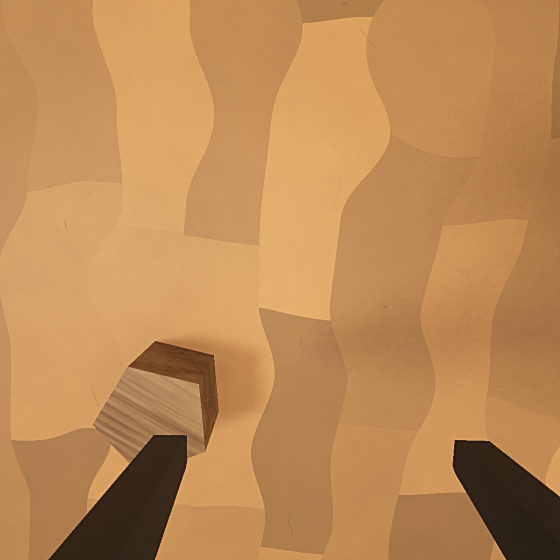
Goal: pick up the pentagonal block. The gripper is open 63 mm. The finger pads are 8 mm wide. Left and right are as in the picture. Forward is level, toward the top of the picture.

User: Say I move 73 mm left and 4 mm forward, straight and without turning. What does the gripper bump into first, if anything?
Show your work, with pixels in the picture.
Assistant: Path of the gripper's tip: (320, 450) to (11, 435)
Height above the table: 68 mm to 68 mm
Nothing is in the way.
Answer: Nothing

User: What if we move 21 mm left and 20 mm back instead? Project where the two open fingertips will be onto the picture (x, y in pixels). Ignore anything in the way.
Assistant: (104, 524) and (363, 529)

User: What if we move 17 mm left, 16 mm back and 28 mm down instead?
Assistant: (154, 445) and (356, 449)

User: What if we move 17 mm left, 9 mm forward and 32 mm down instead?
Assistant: (157, 363) and (357, 366)

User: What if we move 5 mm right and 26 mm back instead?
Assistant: (210, 547) and (466, 552)
